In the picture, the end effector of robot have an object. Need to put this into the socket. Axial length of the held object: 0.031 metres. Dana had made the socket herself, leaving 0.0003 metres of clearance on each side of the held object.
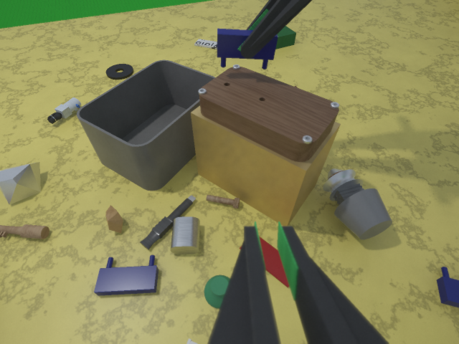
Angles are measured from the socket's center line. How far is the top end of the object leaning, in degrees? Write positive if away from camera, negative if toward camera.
-3°
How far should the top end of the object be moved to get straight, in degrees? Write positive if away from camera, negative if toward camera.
+3°
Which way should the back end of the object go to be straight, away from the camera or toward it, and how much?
Away from the camera, 3 degrees.
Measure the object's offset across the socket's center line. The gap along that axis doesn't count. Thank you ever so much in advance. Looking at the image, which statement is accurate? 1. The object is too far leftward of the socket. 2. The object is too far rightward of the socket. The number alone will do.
1
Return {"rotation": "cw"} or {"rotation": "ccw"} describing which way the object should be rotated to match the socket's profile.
{"rotation": "cw"}
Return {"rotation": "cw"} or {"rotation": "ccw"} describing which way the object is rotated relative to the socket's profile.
{"rotation": "ccw"}
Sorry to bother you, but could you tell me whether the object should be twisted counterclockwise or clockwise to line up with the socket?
Clockwise
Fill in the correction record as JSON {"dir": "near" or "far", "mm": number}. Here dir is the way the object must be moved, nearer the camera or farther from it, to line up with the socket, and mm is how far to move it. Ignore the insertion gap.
{"dir": "near", "mm": 24}
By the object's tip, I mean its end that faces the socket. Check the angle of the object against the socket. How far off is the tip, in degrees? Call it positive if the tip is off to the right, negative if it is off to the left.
-3°
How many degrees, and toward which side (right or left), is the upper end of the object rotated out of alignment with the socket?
3° to the right
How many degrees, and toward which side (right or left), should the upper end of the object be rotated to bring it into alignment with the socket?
3° to the left
